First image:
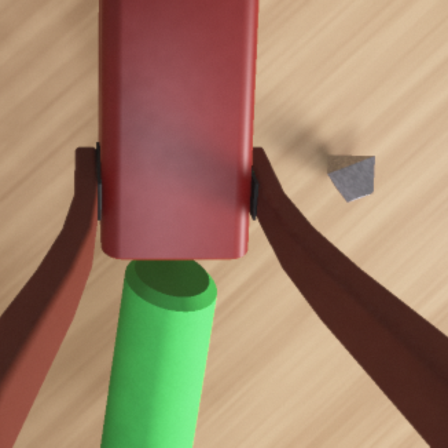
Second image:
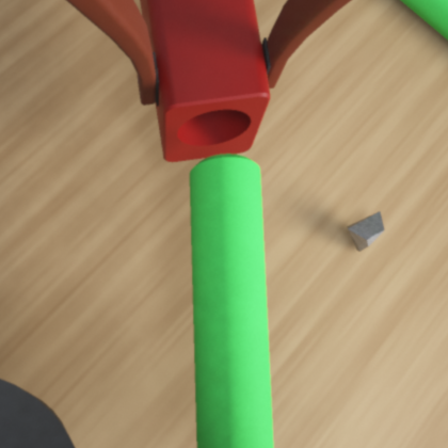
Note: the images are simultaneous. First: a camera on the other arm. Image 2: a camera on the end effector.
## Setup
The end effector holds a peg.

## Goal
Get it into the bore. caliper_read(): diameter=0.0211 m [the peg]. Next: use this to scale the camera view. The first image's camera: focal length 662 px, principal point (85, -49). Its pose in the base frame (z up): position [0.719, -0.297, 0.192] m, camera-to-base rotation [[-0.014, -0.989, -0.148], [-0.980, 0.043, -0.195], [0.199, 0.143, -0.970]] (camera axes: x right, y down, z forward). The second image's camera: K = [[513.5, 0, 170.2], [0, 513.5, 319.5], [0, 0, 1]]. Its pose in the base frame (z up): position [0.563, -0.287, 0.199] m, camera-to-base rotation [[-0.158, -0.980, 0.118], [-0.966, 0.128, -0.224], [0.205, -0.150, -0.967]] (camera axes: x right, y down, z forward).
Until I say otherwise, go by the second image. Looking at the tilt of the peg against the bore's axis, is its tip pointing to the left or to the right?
right

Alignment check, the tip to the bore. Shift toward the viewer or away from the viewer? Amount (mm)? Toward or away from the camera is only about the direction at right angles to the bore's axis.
away, 1 mm

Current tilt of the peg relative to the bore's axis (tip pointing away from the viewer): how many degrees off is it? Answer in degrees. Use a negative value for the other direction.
4

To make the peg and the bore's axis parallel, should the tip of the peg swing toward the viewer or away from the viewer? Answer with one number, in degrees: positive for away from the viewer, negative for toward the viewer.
-4

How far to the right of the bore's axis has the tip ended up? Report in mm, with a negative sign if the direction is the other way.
1
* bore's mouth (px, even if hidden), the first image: (168, 215)
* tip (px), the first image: (171, 272)
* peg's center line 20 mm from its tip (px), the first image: (159, 352)
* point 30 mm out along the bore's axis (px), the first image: (165, 333)
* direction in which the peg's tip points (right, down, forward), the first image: [0.12, -0.98, -0.13]
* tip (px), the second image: (224, 166)
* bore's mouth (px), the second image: (214, 128)
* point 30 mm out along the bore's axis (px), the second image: (229, 223)
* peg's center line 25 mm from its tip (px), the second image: (227, 247)
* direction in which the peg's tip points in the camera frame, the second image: [-0.02, -0.99, 0.14]
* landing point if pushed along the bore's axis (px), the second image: (217, 125)
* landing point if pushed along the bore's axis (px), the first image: (173, 220)
